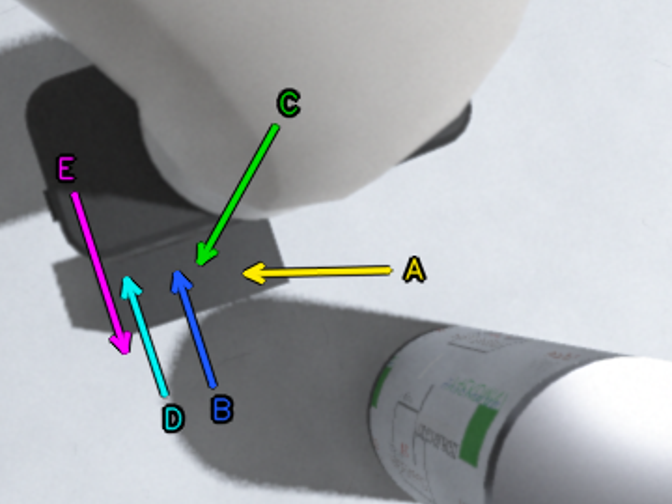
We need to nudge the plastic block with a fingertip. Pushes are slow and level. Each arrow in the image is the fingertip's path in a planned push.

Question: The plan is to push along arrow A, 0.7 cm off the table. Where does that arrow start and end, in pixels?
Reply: From (388, 270) to (246, 273)

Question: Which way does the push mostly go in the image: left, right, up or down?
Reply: left

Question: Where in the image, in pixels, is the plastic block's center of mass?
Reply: (189, 276)

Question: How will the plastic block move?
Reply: It slides along with almost no turn.
